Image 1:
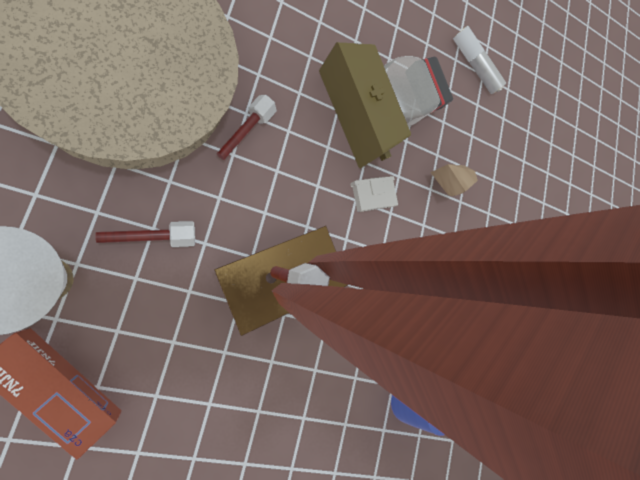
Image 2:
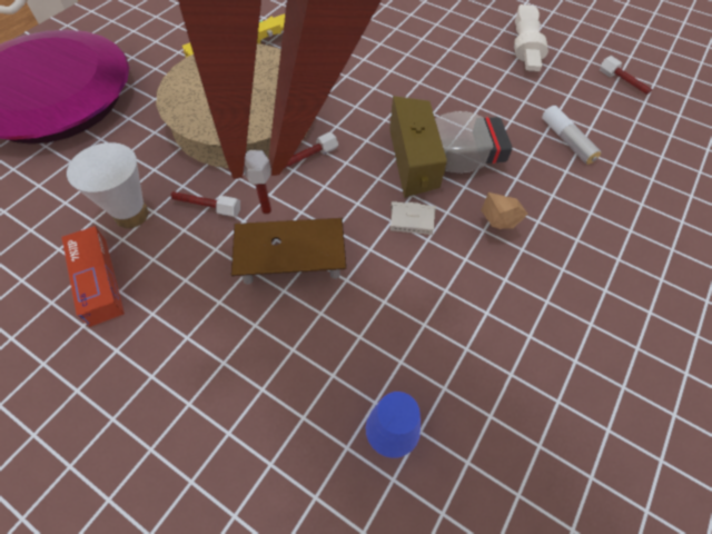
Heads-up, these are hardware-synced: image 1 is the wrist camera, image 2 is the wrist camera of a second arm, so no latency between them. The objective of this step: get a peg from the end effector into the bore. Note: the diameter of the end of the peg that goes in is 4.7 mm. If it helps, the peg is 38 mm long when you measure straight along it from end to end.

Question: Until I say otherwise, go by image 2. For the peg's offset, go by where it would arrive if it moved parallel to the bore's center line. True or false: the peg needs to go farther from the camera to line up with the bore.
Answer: False

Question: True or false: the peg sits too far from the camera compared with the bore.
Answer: True

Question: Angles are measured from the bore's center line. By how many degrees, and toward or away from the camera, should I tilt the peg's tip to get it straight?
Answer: 8 degrees, toward the camera.

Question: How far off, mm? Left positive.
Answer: 1.2 mm

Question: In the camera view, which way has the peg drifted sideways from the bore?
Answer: To the left
